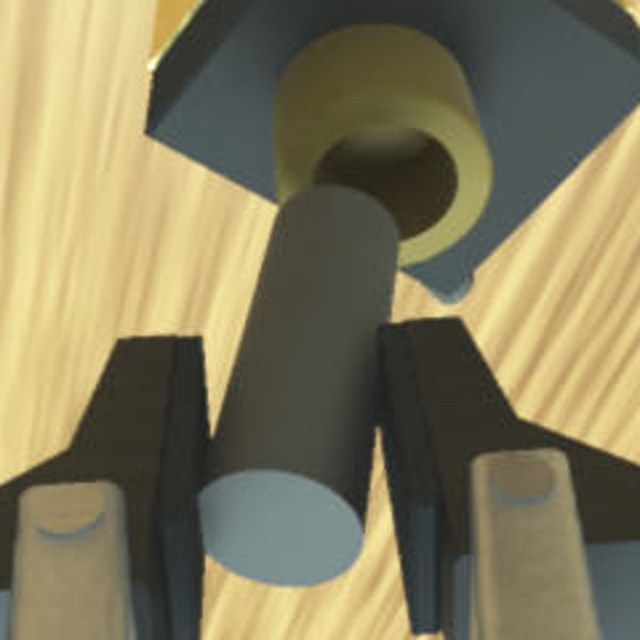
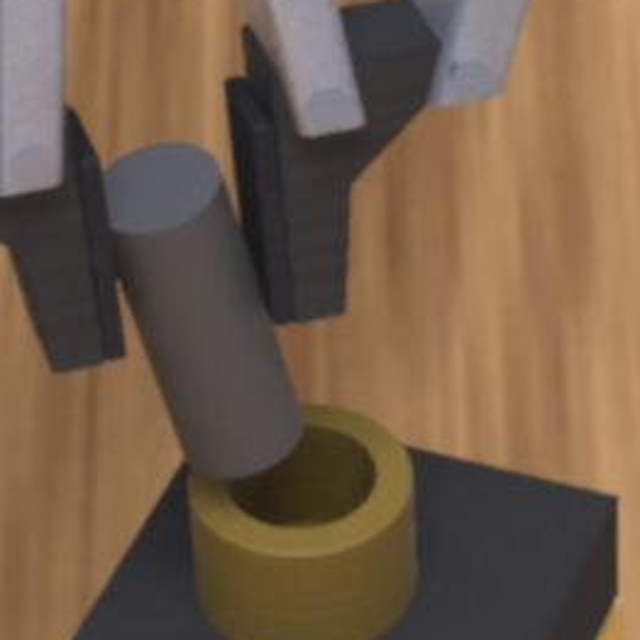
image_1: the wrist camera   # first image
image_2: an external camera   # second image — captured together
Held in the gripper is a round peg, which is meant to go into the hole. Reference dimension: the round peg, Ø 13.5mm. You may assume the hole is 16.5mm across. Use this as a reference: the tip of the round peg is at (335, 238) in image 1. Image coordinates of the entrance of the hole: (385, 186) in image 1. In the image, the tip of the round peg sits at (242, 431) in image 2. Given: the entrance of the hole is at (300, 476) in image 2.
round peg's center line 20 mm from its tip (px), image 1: (307, 379)
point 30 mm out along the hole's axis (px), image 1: (421, 390)
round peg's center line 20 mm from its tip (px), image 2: (195, 298)
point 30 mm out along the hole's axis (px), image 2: (288, 266)
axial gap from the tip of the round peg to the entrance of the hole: 8 mm
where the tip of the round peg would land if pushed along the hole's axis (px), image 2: (246, 488)
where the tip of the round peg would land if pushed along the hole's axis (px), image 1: (330, 190)
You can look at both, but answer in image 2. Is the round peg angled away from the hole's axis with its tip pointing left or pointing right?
right
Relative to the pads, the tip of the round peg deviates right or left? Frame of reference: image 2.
right
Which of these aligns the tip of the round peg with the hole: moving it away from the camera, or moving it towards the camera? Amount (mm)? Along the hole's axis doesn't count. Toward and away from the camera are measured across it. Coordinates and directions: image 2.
1 mm away
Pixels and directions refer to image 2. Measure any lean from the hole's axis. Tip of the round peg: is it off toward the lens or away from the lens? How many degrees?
Away from the lens, 2°
